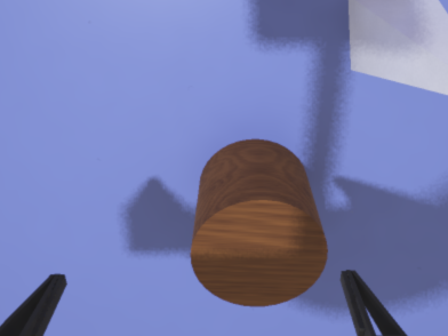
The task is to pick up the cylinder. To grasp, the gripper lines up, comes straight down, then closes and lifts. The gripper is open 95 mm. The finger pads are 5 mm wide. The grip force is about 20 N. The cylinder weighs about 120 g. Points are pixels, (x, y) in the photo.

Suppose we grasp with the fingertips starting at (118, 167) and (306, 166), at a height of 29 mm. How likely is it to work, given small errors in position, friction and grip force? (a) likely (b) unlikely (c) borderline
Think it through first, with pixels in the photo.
Way in: clear.
The fingers overlap it by 32 mm from their tips.
They only catch its edge, so the first finger pushes it aside.
Answer: b
